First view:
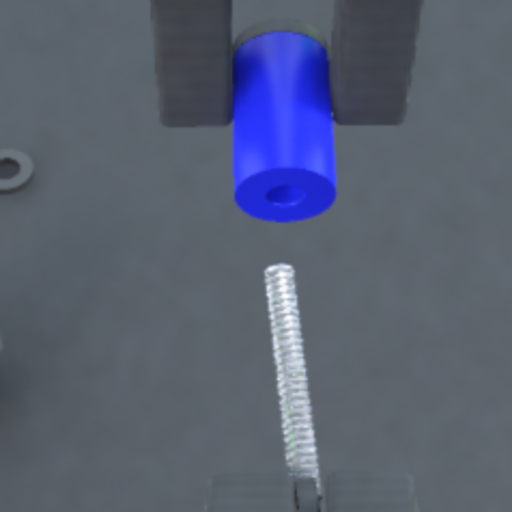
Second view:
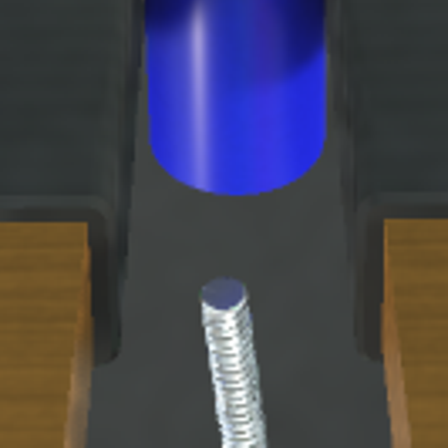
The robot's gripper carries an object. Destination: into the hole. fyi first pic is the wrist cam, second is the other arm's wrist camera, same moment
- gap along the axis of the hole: 13.6 mm
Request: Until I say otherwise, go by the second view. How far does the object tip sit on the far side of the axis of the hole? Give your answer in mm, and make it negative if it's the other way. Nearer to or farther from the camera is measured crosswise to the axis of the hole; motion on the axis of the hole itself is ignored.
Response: -3.4
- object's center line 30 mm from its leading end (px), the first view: (306, 495)
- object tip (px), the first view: (278, 271)
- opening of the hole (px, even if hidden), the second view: (237, 134)
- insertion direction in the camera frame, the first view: [-0.03, -0.89, 0.46]
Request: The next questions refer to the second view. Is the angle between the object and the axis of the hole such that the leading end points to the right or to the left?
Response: left
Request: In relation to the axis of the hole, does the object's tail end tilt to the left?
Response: no
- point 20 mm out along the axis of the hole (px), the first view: (290, 327)
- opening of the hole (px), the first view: (285, 195)
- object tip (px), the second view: (223, 293)
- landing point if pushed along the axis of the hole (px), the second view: (220, 163)
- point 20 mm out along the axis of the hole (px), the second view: (240, 321)
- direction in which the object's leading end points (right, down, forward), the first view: [-0.11, -0.90, 0.42]
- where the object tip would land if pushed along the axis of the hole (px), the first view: (276, 182)
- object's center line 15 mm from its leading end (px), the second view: (241, 419)
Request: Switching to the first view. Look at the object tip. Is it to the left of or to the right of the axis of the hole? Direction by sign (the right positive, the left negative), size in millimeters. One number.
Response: -1.2
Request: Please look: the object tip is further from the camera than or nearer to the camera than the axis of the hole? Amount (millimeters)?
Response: nearer, 3.4 mm
